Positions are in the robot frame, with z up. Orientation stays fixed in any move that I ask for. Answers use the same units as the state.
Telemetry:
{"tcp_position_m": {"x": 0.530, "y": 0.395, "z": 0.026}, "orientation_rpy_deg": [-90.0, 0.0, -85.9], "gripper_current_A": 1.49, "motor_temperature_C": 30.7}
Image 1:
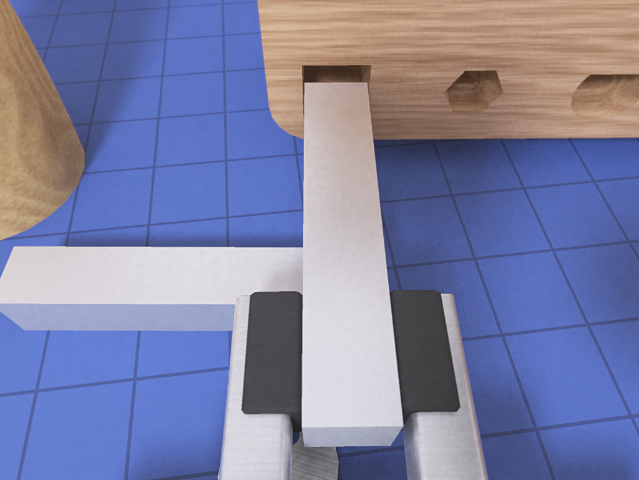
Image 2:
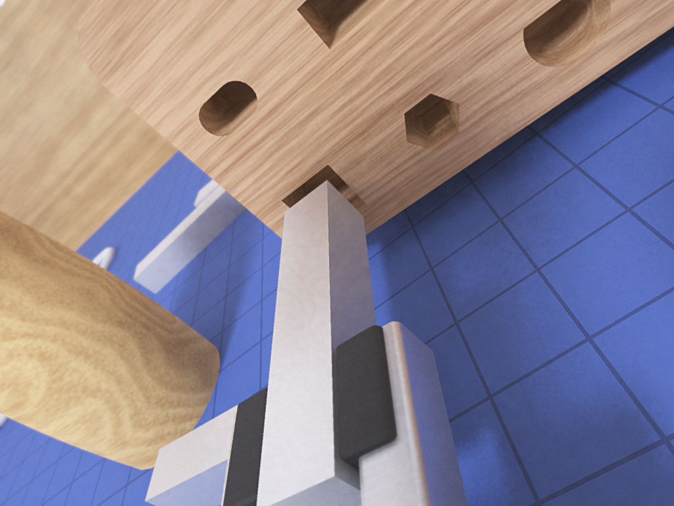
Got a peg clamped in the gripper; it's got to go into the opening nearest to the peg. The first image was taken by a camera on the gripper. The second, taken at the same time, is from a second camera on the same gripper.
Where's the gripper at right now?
{"x": 0.530, "y": 0.395, "z": 0.026}
